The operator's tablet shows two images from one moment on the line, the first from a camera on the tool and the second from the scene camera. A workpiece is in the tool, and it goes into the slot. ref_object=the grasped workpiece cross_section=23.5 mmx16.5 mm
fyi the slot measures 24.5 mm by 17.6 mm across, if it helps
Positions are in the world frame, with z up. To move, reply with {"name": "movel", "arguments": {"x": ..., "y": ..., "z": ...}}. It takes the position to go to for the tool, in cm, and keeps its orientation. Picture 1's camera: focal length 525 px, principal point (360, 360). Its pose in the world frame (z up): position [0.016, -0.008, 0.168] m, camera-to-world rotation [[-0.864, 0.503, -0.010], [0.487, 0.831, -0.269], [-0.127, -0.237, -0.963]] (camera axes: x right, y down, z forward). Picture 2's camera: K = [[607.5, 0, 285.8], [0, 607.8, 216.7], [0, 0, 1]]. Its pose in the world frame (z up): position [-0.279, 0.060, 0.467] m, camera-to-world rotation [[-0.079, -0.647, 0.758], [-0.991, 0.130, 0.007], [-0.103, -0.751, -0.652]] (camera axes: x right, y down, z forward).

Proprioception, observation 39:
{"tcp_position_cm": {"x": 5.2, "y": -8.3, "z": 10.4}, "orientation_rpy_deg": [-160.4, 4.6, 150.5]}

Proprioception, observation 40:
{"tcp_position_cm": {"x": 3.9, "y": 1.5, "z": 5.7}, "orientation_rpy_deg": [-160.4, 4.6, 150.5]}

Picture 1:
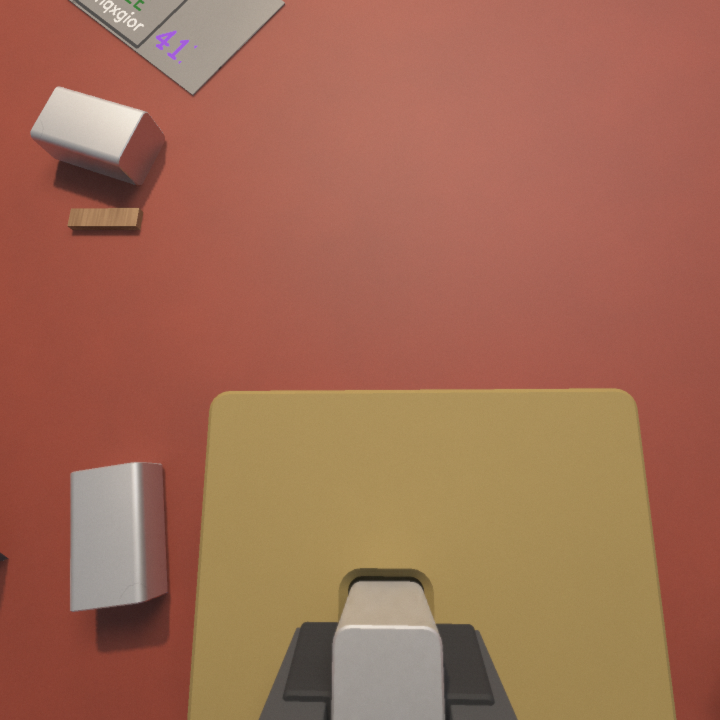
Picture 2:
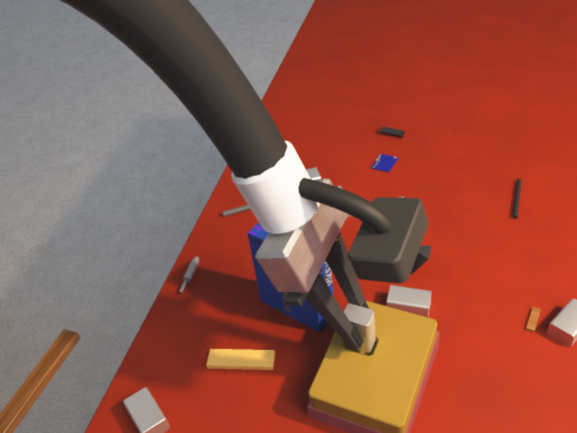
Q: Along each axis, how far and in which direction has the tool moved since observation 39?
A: {"x": -1.3, "y": 9.8, "z": -4.7}
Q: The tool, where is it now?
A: {"x": 3.9, "y": 1.5, "z": 5.7}
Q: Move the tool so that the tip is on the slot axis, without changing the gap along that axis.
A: {"name": "movel", "arguments": {"x": 3.9, "y": 1.5, "z": 5.7}}
